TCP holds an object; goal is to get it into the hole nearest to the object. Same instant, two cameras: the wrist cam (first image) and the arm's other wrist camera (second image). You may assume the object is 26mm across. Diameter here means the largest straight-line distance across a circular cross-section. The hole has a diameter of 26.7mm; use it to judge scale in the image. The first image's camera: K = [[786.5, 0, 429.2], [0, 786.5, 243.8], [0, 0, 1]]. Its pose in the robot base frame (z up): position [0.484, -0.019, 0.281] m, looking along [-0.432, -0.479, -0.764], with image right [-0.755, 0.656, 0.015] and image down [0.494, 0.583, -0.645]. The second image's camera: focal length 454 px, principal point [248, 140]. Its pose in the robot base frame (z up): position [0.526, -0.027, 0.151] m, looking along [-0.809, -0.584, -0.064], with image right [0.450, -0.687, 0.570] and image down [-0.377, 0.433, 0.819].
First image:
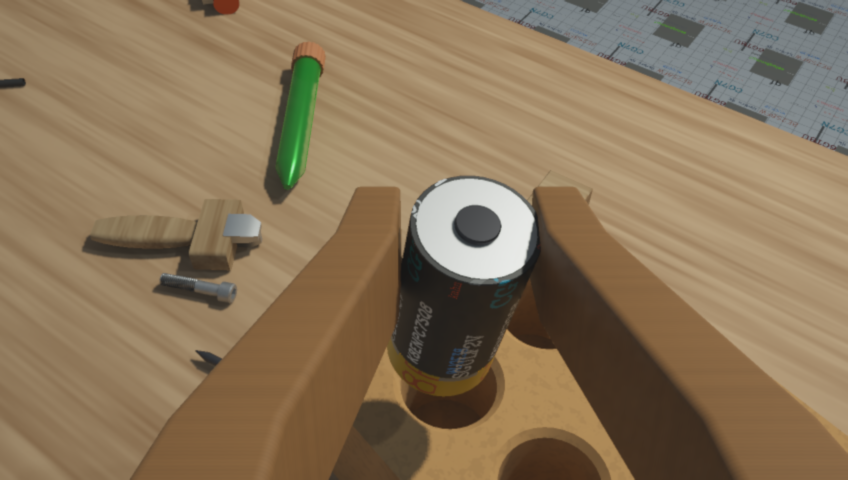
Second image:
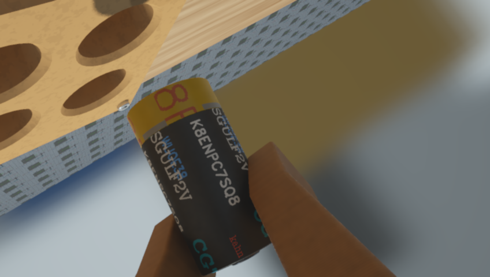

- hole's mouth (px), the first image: [448, 381]
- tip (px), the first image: [439, 347]
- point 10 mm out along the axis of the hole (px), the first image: [450, 361]
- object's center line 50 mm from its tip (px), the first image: [477, 226]
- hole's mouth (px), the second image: [120, 36]
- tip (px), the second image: [167, 99]
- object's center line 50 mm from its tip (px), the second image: [244, 254]
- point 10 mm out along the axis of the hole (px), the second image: [138, 62]
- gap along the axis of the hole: 26.5 mm
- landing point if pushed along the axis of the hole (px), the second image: [118, 27]
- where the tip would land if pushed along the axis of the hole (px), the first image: [437, 400]

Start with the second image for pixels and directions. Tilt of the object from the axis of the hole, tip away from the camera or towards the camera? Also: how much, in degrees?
away, 2.8°

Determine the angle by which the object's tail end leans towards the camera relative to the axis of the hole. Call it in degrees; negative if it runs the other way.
2.8

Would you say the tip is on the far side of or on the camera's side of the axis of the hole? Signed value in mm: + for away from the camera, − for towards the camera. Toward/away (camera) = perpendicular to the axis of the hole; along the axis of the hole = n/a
-6.8

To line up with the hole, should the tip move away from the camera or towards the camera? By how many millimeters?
away, 6.8 mm

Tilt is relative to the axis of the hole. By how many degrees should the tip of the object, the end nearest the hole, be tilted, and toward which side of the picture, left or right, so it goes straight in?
8.1° to the left

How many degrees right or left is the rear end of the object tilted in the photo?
8.1° left.
